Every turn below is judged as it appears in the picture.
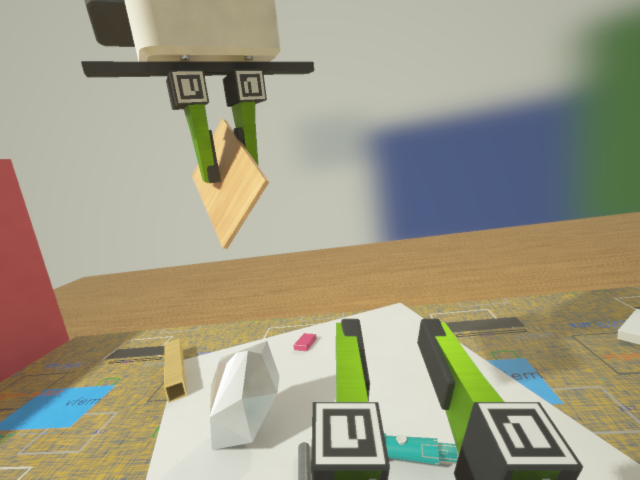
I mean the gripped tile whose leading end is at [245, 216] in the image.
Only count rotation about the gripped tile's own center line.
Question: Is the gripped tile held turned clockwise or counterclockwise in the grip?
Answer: clockwise
